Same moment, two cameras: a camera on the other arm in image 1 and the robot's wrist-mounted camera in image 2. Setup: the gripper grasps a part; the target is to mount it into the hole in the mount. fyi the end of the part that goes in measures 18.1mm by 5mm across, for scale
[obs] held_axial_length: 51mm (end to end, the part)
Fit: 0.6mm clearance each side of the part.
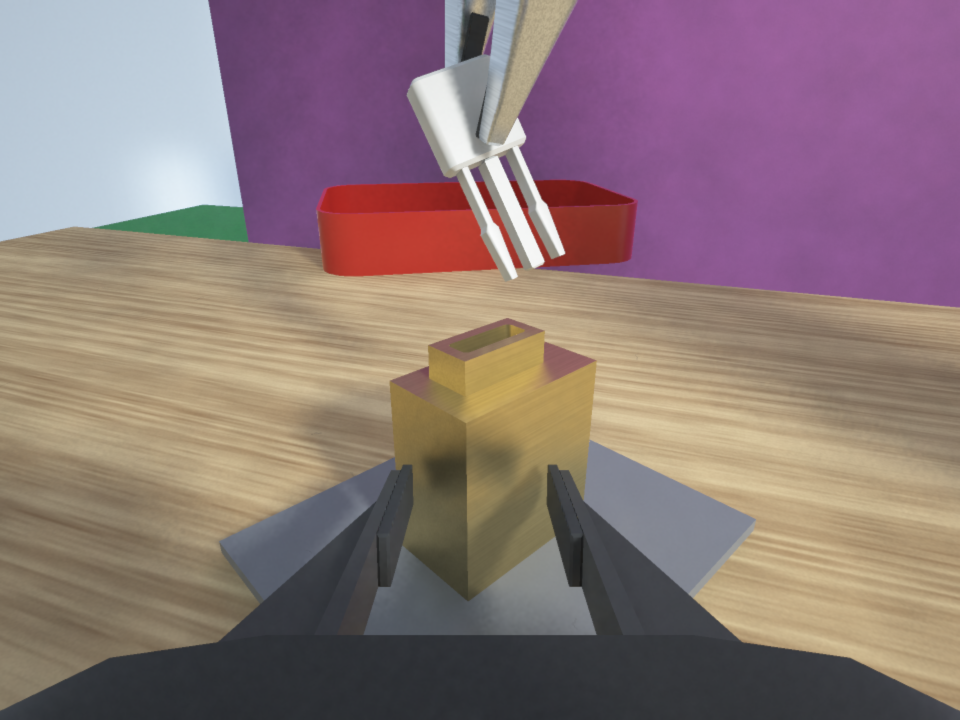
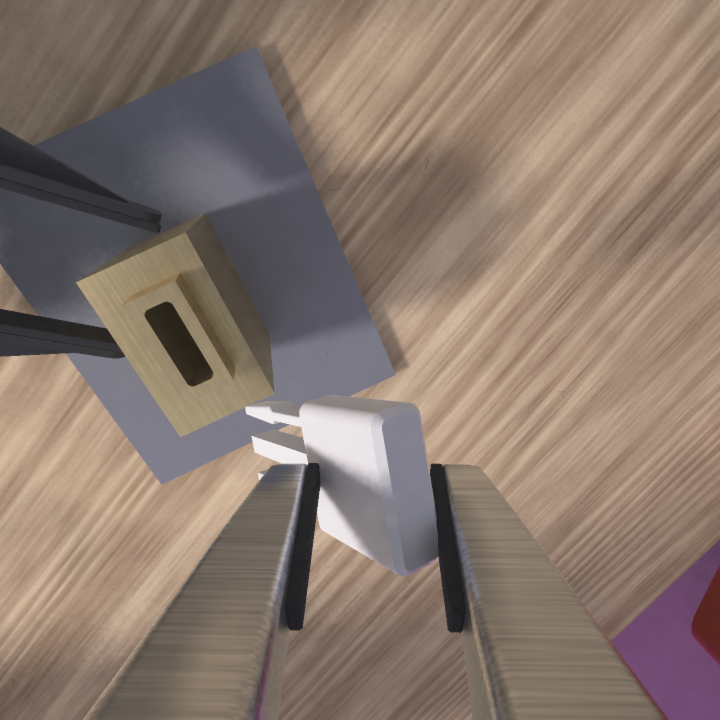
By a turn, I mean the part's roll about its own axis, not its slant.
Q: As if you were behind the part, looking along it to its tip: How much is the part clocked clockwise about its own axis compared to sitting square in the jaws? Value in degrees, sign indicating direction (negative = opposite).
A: -11
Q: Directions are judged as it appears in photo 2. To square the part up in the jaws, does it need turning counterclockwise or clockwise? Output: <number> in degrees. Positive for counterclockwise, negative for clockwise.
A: -11
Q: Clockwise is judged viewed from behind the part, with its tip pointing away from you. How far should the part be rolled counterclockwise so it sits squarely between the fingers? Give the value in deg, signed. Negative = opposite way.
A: -11
